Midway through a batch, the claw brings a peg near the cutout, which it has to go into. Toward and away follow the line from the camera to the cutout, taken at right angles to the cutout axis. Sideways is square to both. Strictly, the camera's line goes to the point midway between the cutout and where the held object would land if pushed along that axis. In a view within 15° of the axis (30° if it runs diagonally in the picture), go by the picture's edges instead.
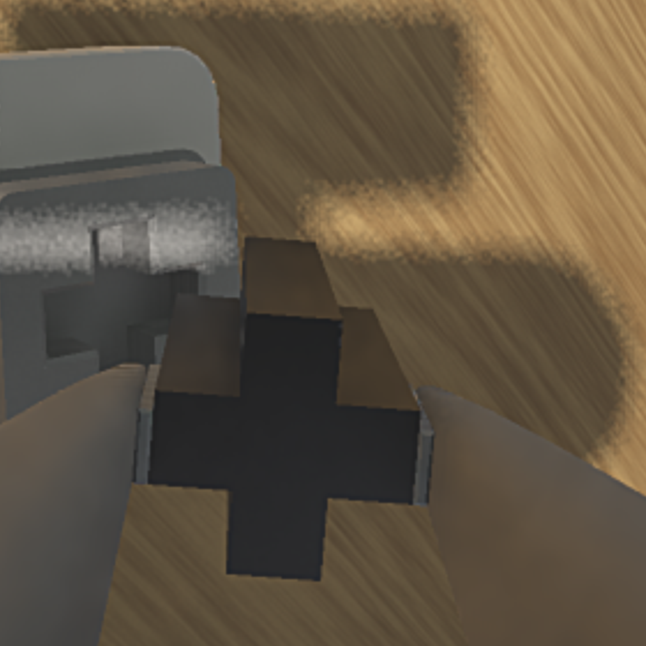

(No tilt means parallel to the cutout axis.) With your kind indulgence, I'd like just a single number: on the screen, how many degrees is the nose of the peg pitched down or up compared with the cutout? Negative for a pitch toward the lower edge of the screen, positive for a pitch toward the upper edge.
+13.4°
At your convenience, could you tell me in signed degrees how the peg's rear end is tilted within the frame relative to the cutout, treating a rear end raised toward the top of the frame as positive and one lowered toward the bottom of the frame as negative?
-13.4°
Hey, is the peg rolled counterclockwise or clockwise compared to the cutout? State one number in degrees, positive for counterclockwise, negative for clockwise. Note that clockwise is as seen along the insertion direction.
-7.3
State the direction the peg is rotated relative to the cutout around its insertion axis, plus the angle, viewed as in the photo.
clockwise, 7.3°
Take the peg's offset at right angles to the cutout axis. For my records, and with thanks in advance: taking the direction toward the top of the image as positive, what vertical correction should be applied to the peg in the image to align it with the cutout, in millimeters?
-4.0 mm
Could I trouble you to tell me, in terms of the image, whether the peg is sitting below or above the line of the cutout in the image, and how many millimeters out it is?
Above, 4.0 mm
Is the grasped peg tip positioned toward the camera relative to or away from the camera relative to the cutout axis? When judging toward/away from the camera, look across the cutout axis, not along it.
Away
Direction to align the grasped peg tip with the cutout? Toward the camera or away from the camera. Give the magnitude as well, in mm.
Toward, 4.8 mm
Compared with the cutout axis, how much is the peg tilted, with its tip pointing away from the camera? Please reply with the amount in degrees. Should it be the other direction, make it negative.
31.5
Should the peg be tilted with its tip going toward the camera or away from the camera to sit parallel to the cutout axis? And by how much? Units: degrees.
Toward, 31.5 deg
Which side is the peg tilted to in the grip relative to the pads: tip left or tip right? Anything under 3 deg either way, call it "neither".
neither
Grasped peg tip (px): [272, 335]
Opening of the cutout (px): [128, 312]
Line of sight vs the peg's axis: 14.1 deg
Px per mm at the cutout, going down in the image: 6.3
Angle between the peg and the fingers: 0.0 deg
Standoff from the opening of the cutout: 32.0 mm
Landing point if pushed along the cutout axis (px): [159, 297]
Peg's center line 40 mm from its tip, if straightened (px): [470, 403]
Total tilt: 33.9 deg
